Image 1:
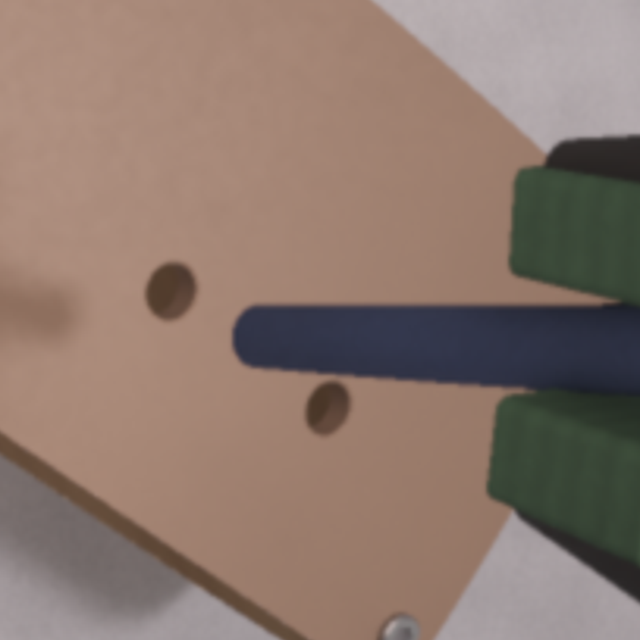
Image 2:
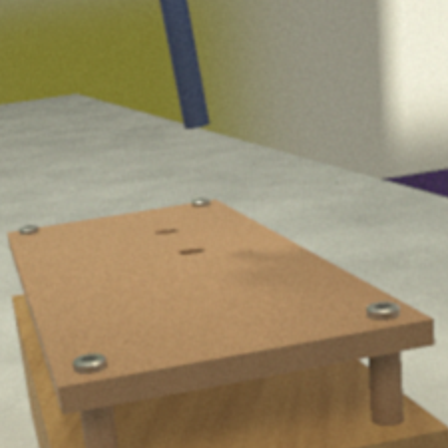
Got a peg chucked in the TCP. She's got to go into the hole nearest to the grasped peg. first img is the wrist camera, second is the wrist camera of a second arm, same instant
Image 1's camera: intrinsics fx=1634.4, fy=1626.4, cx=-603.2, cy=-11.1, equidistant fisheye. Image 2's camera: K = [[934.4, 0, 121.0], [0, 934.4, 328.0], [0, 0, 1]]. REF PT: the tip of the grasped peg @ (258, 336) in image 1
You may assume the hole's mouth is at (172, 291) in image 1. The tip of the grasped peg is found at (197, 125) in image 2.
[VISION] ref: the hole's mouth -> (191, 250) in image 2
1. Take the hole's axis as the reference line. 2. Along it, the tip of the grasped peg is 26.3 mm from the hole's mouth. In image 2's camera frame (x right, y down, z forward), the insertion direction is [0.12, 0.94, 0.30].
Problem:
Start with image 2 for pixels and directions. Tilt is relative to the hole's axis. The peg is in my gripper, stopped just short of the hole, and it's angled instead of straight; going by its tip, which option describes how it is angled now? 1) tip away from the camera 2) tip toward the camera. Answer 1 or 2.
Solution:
1

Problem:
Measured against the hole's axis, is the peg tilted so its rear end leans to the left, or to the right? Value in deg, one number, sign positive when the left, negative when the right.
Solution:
5

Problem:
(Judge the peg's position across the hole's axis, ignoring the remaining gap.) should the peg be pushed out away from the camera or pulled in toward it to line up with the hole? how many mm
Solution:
pushed out away from the camera, 3.3 mm

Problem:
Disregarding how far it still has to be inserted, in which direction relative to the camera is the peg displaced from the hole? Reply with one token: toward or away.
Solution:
toward

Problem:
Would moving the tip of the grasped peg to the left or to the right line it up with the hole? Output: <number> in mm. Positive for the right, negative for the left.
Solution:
-3.8

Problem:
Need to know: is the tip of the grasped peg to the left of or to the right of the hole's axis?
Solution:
right
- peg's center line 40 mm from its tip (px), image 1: (575, 348)
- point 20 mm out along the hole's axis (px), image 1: (272, 320)
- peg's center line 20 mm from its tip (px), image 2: (177, 24)
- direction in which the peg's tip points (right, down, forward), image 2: [0.22, 0.90, 0.37]
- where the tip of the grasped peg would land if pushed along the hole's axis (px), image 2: (209, 252)
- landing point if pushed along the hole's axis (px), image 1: (126, 295)

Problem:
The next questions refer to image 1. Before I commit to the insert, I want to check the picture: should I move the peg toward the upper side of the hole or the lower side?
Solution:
Move it toward the upper side in the picture.

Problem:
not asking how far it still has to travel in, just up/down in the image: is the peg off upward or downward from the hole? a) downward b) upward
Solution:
a

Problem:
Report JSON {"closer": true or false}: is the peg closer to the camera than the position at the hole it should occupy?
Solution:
{"closer": true}

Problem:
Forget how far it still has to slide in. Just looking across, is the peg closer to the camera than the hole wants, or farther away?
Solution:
closer
